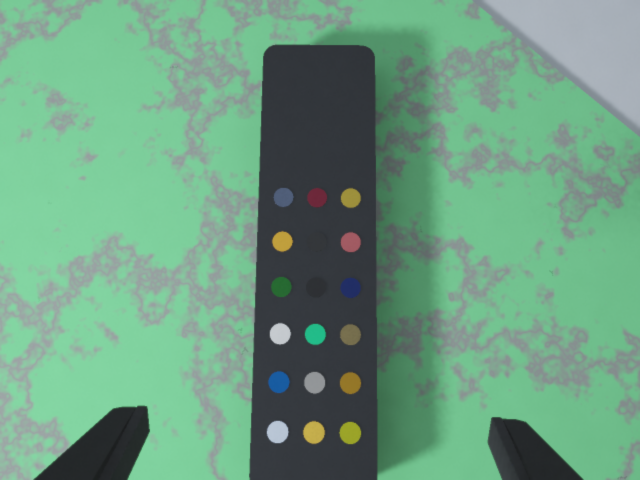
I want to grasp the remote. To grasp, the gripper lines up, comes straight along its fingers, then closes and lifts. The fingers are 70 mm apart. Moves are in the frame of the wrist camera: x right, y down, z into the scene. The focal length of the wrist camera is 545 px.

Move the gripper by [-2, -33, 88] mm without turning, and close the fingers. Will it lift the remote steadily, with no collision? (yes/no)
yes
